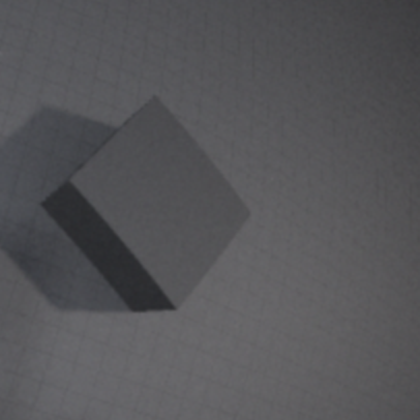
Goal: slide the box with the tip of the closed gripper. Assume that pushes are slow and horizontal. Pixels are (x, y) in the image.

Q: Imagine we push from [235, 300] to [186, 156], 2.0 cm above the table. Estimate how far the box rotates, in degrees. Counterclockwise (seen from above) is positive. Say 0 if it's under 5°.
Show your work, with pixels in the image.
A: In the image, it goes mostly up.
The center of mass is at [147, 207].
The push's line passes right of the center of mass.
Pushing up, right of the center of mass, turns it counterclockwise.
Answer: 42
